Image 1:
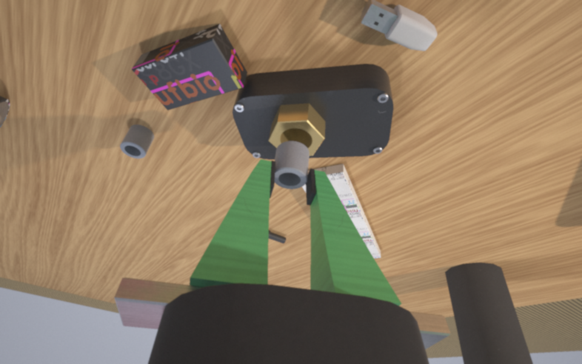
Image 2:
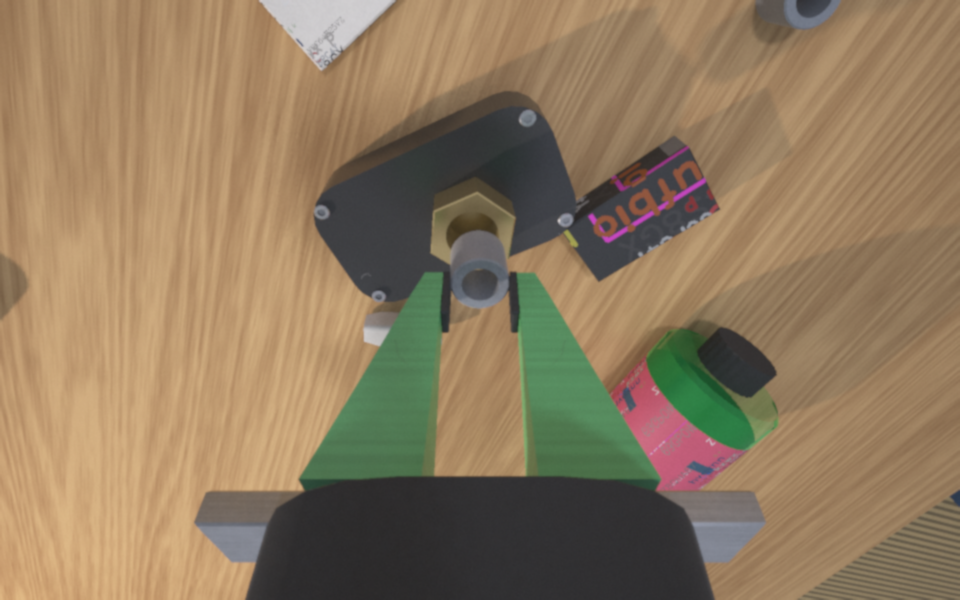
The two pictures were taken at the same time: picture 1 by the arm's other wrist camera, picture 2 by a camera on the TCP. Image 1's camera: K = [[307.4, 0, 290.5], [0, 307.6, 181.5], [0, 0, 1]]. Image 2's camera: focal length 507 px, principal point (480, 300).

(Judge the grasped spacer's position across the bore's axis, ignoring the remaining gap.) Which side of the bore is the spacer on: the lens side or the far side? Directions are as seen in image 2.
the far side
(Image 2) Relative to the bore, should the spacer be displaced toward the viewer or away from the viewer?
Toward the viewer
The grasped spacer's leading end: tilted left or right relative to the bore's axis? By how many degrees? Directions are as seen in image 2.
0 degrees
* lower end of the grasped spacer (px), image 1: (292, 152)
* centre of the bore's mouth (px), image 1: (296, 140)
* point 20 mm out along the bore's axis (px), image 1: (292, 172)
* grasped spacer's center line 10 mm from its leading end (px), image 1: (290, 169)
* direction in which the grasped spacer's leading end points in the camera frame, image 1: [0.09, -0.80, 0.59]
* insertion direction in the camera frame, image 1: [0.09, -0.80, 0.59]
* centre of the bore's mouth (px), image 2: (472, 236)
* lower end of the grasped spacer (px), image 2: (477, 255)
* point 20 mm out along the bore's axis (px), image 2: (475, 270)
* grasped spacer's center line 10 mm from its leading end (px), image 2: (479, 273)
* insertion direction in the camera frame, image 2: [-0.05, -0.57, 0.82]
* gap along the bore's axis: 9.5 mm
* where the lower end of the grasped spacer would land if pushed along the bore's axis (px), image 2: (476, 239)
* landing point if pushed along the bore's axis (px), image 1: (294, 138)
